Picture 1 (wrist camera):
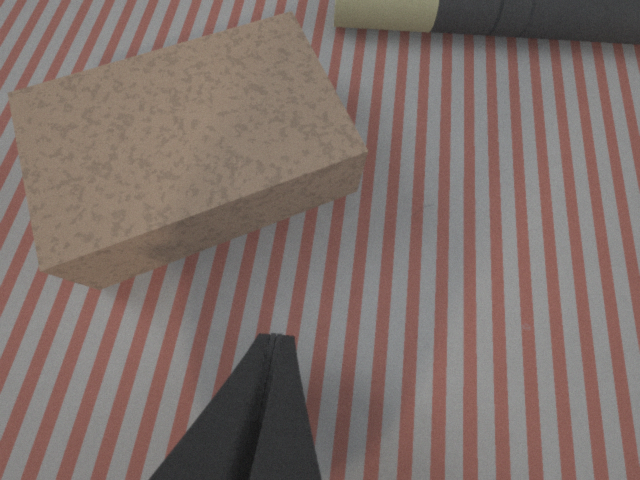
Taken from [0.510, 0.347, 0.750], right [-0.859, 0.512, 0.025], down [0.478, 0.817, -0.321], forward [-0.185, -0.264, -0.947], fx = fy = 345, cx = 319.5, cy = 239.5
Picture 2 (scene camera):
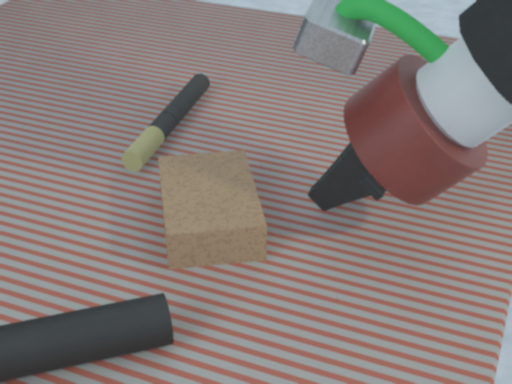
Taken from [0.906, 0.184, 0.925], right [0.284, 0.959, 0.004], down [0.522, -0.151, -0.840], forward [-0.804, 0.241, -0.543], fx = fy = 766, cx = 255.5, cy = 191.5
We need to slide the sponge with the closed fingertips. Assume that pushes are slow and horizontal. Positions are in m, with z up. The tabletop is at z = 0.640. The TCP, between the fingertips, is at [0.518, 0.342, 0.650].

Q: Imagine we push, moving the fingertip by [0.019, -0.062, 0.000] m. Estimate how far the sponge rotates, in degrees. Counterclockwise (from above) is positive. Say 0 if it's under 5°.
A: -24

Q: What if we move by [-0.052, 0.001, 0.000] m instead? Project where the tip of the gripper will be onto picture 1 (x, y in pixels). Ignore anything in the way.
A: [429, 266]

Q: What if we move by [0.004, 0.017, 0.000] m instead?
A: [293, 423]
